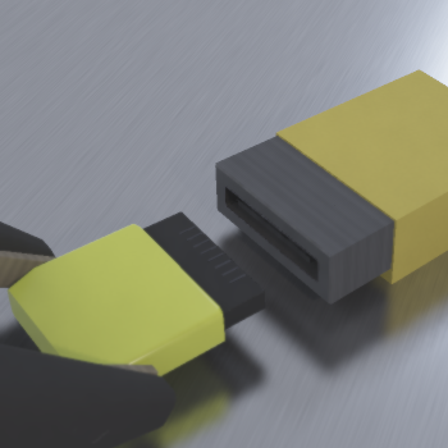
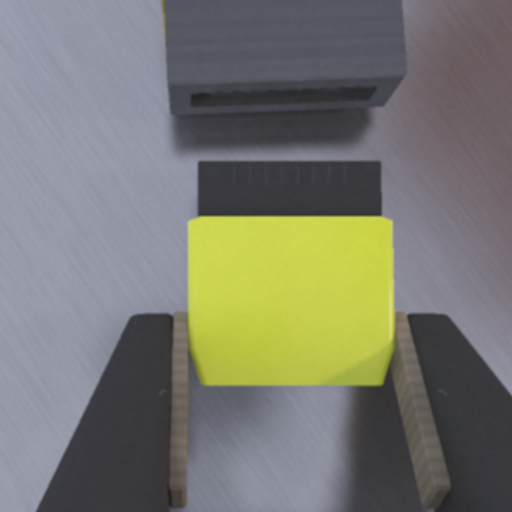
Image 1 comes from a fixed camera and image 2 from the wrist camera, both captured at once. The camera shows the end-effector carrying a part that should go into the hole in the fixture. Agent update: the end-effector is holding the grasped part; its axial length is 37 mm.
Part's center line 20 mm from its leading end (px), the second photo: (288, 283)
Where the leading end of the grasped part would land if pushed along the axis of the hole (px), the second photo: (283, 96)
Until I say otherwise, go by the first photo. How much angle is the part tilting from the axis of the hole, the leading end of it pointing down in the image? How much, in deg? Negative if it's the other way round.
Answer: 1
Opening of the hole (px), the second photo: (282, 96)
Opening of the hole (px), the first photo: (269, 232)
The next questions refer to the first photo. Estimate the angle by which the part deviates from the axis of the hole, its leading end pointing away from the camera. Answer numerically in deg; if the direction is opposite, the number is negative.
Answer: -3
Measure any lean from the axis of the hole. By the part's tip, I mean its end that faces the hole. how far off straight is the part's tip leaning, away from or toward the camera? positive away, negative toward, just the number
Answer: -3°
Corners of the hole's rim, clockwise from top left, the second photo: (190, 93), (377, 86), (369, 99), (191, 106)
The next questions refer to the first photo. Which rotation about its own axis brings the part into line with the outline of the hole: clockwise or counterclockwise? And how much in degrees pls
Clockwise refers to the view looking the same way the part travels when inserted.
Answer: 1° clockwise
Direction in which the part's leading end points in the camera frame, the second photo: [0.00, -1.00, 0.07]
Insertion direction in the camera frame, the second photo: [-0.04, -0.99, 0.10]
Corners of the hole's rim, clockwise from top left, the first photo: (225, 186), (317, 261), (317, 281), (225, 205)
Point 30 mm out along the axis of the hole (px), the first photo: (140, 298)
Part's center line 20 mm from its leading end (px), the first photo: (130, 303)
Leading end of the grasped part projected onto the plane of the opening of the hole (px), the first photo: (270, 232)
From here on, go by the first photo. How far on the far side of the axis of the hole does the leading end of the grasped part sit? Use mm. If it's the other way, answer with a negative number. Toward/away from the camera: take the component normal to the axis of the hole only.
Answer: -0.1
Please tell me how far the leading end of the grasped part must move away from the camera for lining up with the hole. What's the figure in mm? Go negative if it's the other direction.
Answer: 0.1
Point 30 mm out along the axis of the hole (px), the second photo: (292, 271)
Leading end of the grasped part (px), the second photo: (287, 164)
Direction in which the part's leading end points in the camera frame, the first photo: [0.72, -0.34, 0.60]
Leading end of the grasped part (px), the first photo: (222, 257)
